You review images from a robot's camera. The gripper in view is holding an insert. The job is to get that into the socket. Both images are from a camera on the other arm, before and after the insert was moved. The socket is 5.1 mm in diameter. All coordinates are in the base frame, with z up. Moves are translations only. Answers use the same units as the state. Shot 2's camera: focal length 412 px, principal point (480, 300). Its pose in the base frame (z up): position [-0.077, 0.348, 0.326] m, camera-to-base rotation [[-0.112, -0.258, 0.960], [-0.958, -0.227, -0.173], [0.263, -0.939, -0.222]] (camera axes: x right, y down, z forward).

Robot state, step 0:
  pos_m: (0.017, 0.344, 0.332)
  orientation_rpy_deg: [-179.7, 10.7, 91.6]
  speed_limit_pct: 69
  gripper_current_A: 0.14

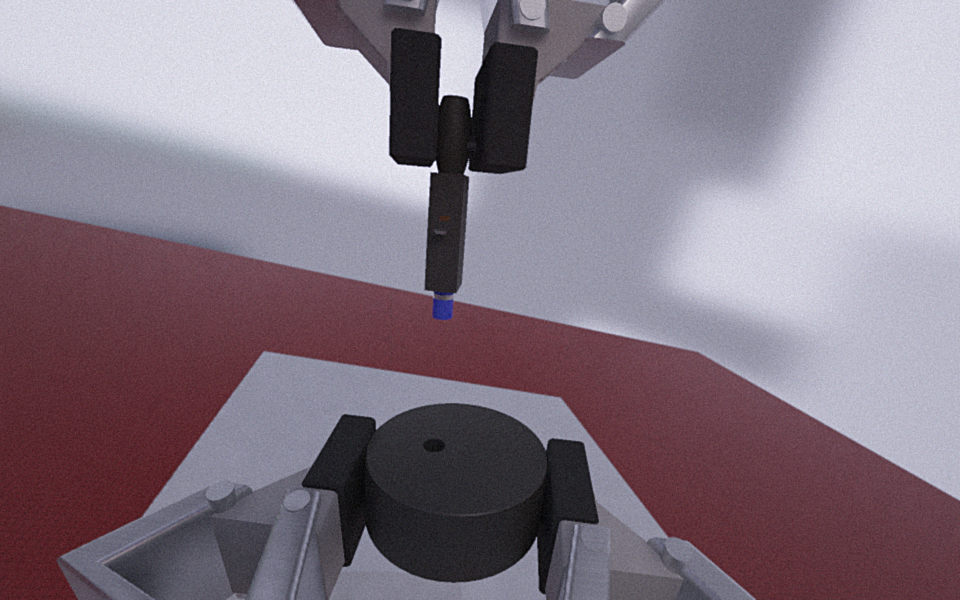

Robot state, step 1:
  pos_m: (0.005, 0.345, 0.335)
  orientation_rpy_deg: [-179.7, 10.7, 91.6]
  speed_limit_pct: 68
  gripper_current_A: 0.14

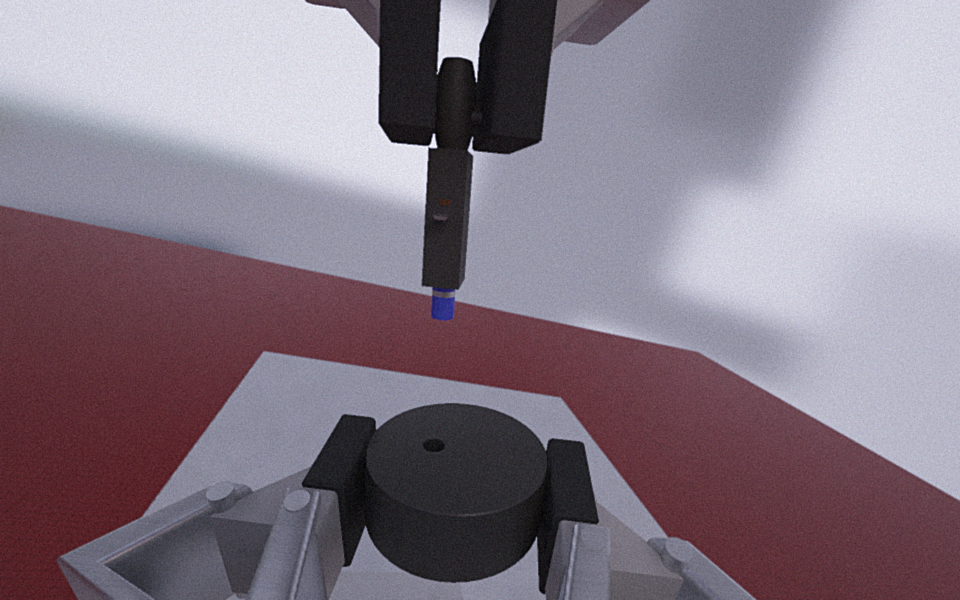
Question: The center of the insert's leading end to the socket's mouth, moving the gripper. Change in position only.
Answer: (0.002, -0.006, -0.032)

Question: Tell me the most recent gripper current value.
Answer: 0.14 A

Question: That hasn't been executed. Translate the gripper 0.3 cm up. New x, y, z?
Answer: (0.005, 0.345, 0.338)
